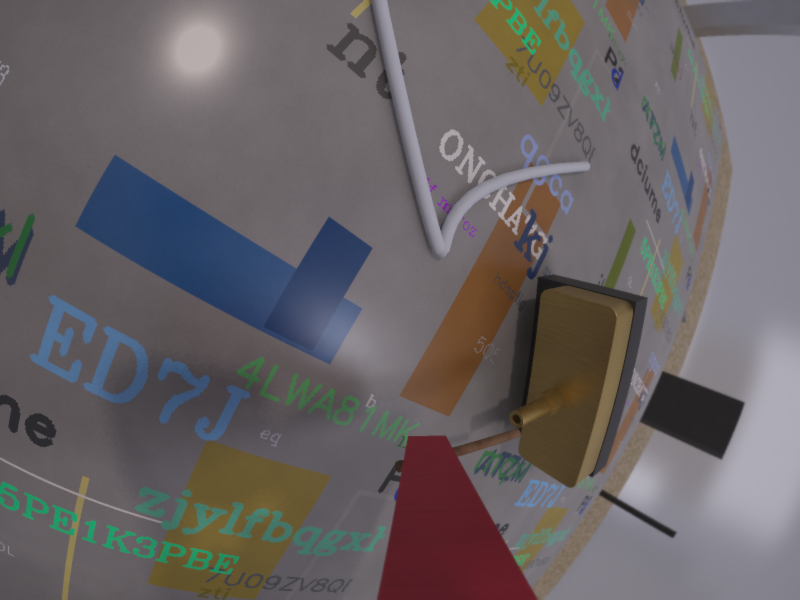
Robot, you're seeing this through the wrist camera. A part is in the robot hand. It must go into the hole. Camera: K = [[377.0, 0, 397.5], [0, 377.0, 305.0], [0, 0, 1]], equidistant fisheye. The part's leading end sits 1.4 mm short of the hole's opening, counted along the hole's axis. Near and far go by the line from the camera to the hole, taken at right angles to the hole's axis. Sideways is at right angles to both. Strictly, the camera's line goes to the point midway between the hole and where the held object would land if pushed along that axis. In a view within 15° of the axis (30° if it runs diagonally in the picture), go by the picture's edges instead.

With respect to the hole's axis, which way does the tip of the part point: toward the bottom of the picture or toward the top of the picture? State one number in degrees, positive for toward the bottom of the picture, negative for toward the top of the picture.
6.7
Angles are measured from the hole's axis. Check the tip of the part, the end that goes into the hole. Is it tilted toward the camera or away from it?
Away from it
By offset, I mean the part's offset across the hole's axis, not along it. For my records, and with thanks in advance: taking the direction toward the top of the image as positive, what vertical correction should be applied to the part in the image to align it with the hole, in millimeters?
+5.6 mm
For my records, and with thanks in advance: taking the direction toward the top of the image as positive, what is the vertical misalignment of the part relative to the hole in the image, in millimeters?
-5.6 mm
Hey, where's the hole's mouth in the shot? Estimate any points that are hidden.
(516, 419)
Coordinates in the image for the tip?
(516, 433)
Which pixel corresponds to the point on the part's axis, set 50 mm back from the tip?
(425, 460)
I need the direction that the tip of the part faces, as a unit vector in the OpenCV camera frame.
[0.85, 0.00, 0.52]
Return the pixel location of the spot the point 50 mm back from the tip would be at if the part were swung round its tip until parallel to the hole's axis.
(425, 477)
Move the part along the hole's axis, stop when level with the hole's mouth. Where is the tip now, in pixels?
(518, 431)
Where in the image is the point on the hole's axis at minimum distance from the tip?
(514, 420)
